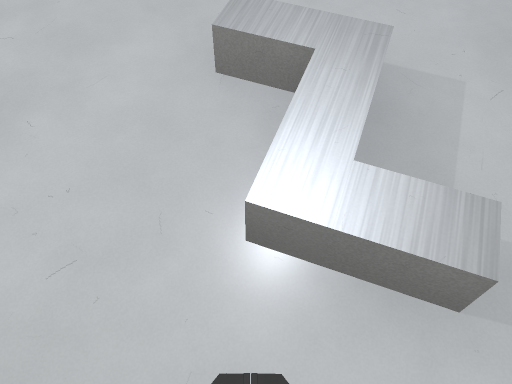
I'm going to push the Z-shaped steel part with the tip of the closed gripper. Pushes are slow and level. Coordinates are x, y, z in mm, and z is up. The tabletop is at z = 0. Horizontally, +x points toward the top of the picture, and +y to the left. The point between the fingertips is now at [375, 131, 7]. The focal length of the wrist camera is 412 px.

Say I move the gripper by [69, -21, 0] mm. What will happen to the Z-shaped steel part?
It slides along with almost no turn.

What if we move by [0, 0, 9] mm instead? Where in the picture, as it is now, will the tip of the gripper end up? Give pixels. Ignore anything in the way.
[250, 372]

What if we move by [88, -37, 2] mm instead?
[346, 134]

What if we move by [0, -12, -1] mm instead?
[295, 379]
